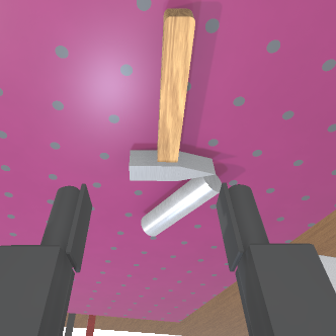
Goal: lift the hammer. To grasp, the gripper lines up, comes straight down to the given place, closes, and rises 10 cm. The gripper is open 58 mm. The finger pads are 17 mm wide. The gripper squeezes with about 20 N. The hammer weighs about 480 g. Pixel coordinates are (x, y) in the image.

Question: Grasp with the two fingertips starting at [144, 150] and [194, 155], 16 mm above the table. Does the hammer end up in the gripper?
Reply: Yes.
